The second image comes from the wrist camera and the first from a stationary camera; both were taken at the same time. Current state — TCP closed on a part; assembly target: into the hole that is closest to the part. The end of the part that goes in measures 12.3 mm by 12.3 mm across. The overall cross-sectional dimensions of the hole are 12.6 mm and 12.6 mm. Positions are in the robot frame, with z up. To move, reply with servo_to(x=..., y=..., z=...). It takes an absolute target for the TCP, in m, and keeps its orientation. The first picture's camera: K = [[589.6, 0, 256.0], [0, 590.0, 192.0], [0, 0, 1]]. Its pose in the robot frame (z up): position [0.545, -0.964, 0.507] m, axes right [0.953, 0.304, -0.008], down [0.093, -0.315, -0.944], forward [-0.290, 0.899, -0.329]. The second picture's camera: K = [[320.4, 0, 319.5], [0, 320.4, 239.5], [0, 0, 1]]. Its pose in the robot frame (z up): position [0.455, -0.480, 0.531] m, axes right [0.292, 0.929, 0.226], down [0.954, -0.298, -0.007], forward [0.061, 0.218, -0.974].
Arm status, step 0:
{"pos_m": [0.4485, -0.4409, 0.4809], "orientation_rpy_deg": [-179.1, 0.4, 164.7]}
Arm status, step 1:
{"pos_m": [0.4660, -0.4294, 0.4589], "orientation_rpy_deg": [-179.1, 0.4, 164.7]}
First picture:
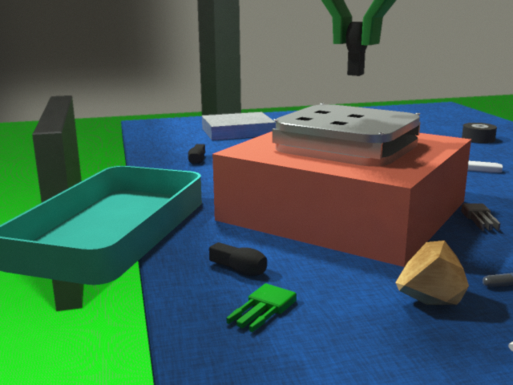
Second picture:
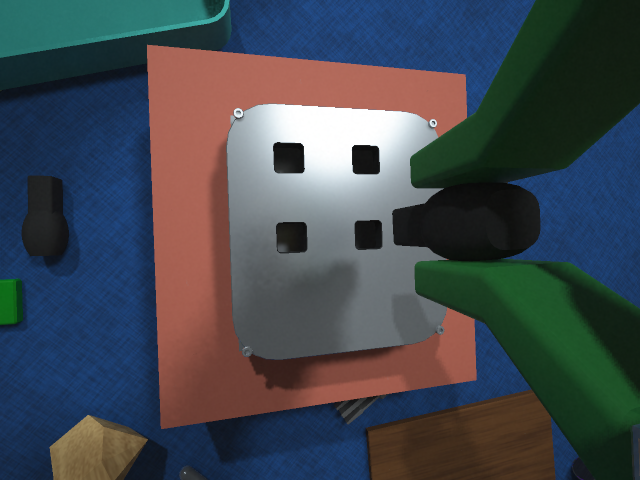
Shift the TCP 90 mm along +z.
servo_to(x=0.4660, y=-0.4294, z=0.5489)

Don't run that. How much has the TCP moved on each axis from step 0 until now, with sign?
[0.0175, 0.0115, -0.0220]

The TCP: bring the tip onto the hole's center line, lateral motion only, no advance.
servo_to(x=0.4680, y=-0.4298, z=0.4589)
